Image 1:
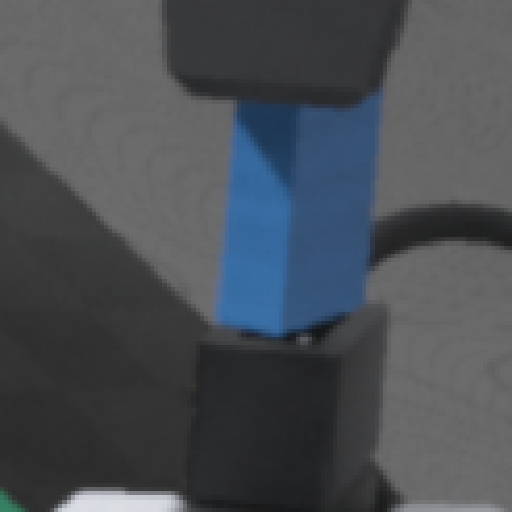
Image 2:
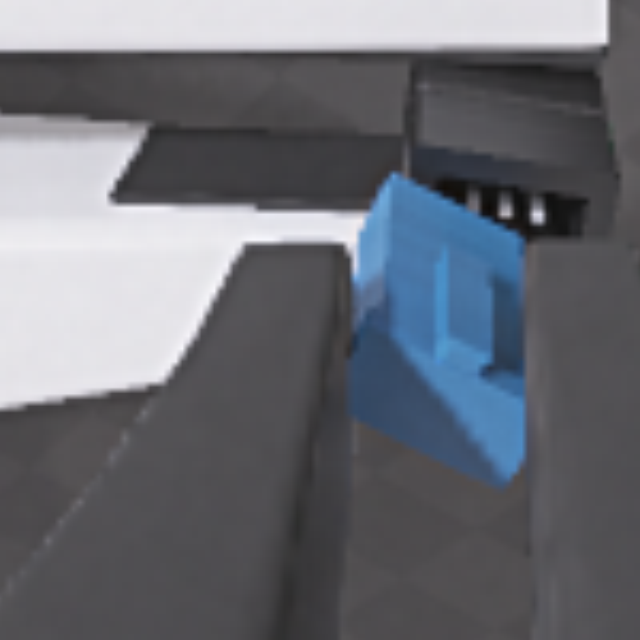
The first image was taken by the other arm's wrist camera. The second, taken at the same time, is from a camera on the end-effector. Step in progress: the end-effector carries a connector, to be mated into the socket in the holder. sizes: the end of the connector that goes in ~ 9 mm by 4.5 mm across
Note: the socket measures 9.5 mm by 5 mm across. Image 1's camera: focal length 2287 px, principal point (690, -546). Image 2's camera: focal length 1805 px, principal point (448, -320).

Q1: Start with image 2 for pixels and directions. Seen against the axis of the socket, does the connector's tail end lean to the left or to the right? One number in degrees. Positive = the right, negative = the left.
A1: 0
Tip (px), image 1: (292, 317)
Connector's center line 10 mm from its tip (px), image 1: (306, 144)
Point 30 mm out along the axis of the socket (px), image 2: (525, 530)
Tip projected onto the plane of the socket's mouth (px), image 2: (439, 222)
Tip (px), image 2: (439, 232)
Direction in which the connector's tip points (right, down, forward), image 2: [0.00, -0.17, 0.98]
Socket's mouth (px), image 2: (506, 223)
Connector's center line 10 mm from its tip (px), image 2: (438, 317)
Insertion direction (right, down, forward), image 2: [0.00, -0.17, 0.98]
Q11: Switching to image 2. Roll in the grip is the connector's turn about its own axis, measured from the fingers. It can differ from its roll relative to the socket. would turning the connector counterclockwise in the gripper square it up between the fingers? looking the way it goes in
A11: yes
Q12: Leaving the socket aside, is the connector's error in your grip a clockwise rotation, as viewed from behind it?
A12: Yes
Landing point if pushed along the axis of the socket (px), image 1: (290, 339)
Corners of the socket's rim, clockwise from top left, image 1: (235, 337), (279, 300), (357, 307), (317, 345)
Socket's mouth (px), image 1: (298, 322)
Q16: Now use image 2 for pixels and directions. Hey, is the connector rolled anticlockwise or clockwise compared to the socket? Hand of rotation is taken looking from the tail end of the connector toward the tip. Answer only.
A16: Clockwise
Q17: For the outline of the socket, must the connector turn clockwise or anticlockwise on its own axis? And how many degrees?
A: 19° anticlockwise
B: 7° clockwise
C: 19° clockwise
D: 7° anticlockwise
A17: A
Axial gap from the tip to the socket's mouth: 1 mm
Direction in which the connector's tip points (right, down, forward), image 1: [-0.07, 0.99, -0.13]
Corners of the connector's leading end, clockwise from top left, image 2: (392, 170), (521, 235), (486, 294), (358, 230)
